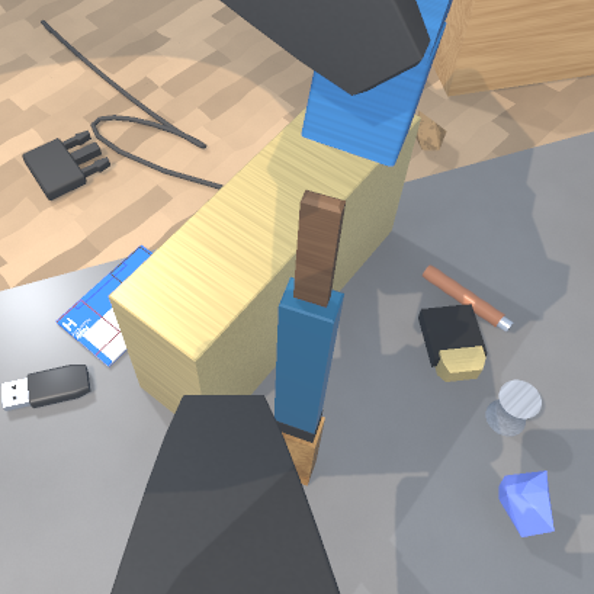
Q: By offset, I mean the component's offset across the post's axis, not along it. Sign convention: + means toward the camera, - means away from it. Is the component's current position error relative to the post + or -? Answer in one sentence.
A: The error is +.

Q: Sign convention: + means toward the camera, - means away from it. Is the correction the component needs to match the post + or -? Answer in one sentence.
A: The correction is -.

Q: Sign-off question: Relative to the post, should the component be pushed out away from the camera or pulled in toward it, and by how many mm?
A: Out away from the camera, 3.4 mm

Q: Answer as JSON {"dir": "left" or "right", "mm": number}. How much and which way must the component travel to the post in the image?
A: {"dir": "left", "mm": 4.4}

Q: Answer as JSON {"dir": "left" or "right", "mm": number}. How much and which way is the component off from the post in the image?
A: {"dir": "right", "mm": 4.4}

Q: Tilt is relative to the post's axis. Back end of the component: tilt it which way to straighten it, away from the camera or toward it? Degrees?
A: Toward the camera, 6°

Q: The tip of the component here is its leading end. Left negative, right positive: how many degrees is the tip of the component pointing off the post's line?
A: -5°

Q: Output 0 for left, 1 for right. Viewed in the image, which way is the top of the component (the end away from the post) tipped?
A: 1

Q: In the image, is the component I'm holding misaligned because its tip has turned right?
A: No
